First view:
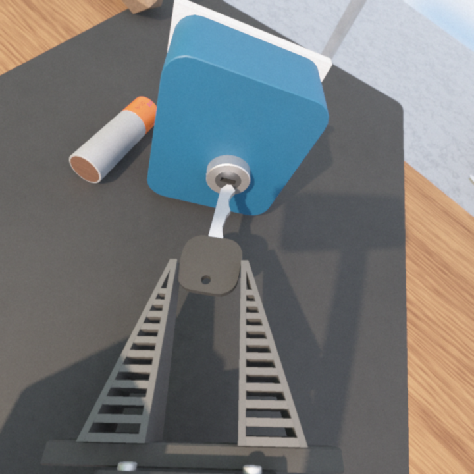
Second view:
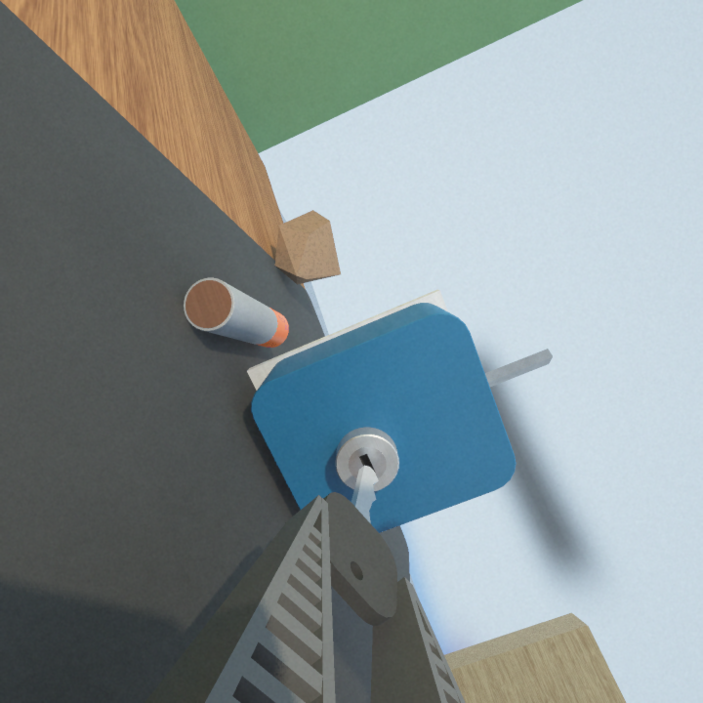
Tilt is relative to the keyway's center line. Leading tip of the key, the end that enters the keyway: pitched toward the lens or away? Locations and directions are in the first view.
Toward the lens

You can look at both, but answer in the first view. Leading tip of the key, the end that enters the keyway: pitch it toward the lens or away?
Away

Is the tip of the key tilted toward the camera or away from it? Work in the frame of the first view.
toward

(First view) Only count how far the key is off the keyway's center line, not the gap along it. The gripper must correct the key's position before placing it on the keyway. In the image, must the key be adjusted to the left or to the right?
To the left

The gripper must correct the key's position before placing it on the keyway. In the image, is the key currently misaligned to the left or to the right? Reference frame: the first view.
To the right

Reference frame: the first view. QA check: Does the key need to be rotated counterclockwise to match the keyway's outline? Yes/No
No

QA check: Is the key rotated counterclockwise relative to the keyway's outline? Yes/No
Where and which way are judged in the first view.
Yes

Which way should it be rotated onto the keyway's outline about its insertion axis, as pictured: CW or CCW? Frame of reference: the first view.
CW

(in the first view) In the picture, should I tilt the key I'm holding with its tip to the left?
Yes

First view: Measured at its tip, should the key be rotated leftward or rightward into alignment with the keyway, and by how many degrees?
Leftward, 9°

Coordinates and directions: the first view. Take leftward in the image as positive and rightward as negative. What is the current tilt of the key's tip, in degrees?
-9°
